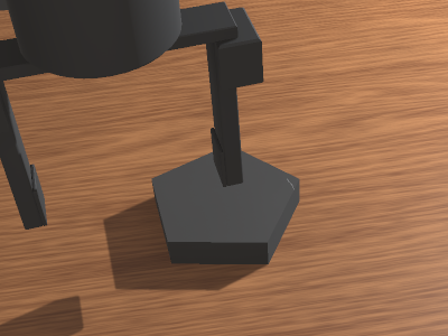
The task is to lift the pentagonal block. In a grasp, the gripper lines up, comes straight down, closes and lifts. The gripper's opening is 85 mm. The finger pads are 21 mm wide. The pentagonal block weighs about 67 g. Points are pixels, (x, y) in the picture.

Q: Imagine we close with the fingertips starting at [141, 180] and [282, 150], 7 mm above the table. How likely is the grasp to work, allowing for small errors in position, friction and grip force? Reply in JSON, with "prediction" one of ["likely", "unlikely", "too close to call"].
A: {"prediction": "too close to call"}
